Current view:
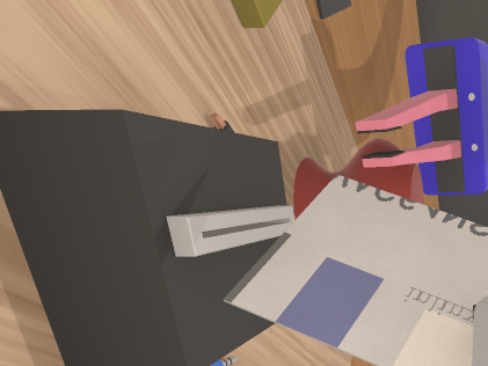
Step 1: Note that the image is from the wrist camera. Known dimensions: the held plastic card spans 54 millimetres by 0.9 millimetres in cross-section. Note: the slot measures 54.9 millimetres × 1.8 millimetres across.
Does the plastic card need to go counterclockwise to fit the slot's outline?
No
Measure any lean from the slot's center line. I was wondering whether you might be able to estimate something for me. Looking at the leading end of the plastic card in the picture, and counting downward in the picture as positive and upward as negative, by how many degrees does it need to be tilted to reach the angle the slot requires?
+18.1°
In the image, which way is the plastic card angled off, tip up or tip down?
Tip up
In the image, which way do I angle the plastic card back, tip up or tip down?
Tip down
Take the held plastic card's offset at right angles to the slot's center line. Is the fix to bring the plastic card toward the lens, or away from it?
Away from the lens, 22.8 mm.
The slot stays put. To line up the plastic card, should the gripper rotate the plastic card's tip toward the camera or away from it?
Rotate the tip 11.4° toward the camera.
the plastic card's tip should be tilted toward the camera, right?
yes
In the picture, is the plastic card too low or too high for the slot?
It's too low in the picture.
